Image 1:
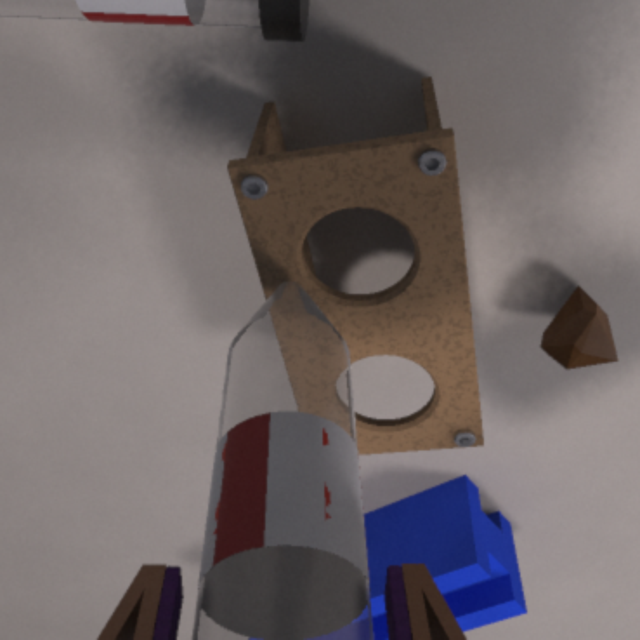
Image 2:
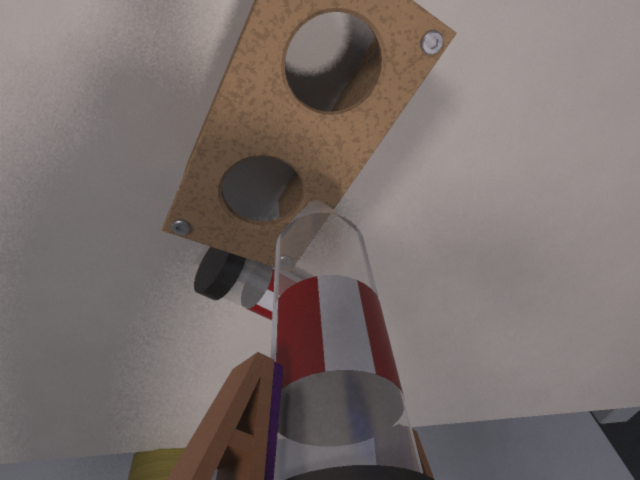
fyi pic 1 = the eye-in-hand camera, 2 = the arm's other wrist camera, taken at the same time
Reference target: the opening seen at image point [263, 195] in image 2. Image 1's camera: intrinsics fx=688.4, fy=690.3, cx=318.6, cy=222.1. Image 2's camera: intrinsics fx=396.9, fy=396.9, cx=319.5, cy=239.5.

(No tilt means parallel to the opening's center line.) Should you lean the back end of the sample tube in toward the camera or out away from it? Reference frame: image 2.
away

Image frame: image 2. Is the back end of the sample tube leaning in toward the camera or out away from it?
toward

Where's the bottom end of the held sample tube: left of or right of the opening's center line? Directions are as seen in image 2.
right

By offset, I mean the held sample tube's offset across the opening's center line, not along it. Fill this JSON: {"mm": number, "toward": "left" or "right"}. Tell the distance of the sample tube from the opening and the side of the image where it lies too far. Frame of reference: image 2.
{"mm": 17.9, "toward": "right"}
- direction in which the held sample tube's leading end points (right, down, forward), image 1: [-0.02, -0.54, 0.84]

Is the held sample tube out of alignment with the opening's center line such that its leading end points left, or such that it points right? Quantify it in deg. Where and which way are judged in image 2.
right, 3°

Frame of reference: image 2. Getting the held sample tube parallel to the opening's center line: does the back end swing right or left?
right
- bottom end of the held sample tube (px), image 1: (290, 291)
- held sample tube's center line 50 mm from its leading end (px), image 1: (287, 455)

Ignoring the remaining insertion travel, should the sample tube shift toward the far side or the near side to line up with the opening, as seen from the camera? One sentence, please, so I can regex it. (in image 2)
It should shift toward the near side.

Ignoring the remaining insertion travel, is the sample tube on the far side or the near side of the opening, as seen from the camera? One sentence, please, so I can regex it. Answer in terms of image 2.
It is on the far side.
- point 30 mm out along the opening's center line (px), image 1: (355, 340)
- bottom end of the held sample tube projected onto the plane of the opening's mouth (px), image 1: (291, 283)
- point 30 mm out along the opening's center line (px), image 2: (264, 251)
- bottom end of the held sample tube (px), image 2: (316, 208)
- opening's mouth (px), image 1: (358, 258)
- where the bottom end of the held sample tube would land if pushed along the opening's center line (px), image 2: (315, 202)
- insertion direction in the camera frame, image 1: [0.07, -0.54, 0.84]
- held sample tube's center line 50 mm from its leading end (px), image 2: (326, 312)
